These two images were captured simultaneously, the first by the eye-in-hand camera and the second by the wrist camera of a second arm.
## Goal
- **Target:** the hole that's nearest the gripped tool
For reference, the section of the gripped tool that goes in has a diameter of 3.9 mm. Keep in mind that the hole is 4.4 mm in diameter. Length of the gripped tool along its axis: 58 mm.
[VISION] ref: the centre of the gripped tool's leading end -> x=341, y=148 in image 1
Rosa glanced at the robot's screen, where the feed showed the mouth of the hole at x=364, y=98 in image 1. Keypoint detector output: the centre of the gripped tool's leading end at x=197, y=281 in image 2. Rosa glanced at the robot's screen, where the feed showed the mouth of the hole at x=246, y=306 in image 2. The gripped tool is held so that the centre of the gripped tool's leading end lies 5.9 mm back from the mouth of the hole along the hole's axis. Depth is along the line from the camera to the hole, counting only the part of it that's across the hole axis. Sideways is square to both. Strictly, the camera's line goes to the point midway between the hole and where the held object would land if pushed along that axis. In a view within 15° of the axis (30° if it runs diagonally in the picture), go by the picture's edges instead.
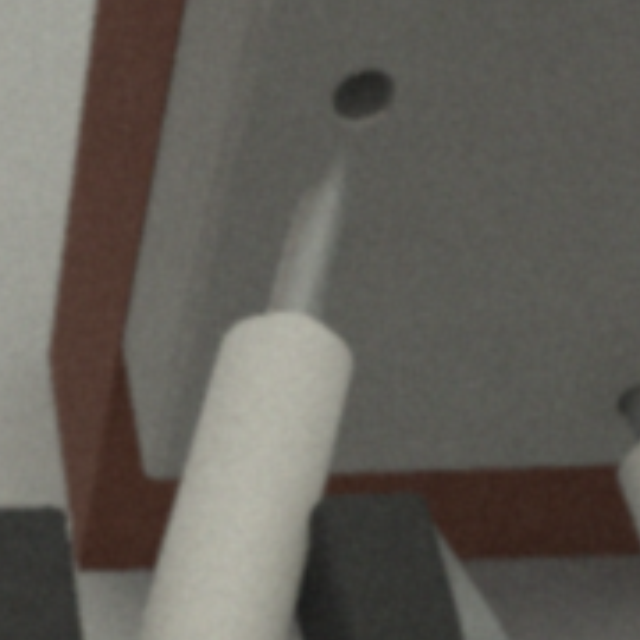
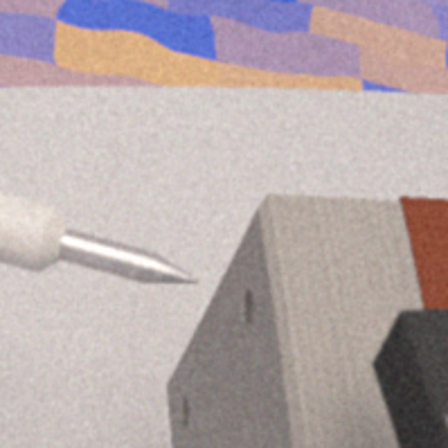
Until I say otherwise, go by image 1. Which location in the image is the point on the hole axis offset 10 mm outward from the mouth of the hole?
x=394, y=194
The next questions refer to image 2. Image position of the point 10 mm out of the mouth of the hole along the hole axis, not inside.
x=165, y=305
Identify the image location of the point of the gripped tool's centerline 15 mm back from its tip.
x=76, y=247
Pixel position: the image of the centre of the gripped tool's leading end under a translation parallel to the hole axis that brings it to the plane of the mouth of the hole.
x=244, y=282
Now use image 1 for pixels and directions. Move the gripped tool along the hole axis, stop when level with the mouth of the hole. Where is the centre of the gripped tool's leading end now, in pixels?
x=325, y=93
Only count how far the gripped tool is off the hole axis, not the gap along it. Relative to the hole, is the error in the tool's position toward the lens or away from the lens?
Toward the lens
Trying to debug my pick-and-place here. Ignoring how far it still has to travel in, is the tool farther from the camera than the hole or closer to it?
Closer
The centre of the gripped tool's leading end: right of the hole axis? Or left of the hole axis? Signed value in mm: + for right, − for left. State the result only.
-2.4
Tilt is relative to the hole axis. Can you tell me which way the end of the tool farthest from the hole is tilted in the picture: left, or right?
Left
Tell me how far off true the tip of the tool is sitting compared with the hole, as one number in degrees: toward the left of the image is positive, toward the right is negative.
-21°
